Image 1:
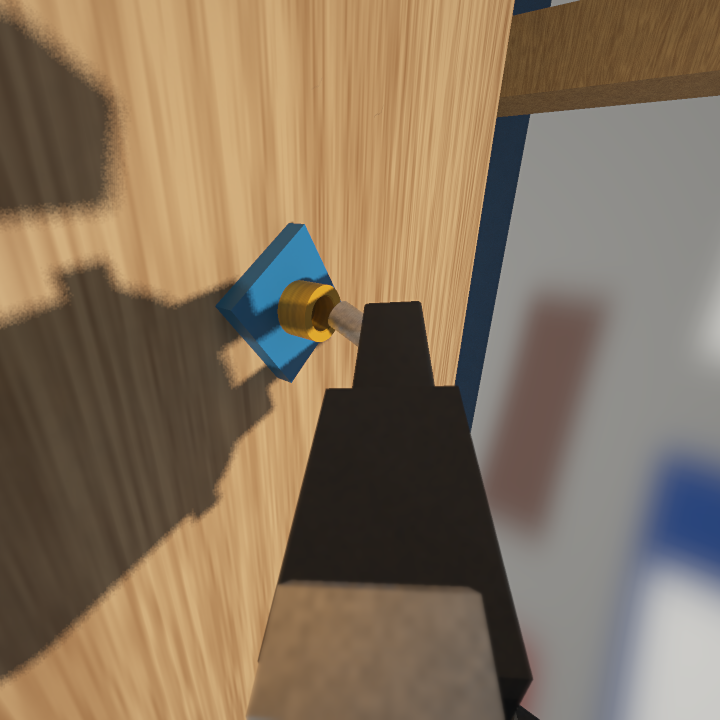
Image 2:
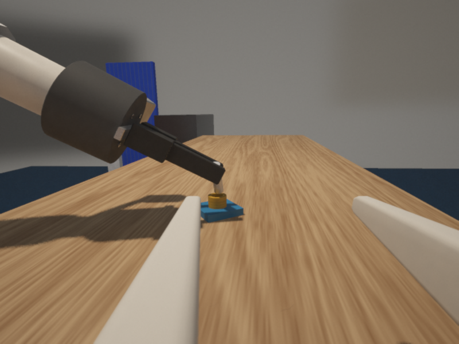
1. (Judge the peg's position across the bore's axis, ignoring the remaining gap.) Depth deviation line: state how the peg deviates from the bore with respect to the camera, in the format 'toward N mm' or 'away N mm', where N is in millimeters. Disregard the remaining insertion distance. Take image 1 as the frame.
away 1.6 mm
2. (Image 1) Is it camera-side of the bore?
No.
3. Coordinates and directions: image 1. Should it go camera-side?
Yes.
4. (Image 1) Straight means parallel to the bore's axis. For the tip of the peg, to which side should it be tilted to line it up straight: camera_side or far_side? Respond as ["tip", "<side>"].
["tip", "far_side"]
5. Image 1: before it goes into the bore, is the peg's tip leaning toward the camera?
yes
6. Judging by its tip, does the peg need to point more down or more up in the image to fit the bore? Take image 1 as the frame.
down
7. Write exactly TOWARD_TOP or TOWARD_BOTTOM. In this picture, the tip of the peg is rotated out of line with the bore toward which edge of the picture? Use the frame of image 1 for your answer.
TOWARD_TOP
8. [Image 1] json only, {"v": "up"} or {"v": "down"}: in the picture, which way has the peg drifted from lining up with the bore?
{"v": "up"}
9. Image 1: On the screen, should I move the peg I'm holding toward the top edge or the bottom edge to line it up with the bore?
bottom
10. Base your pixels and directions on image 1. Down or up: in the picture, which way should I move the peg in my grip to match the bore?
down
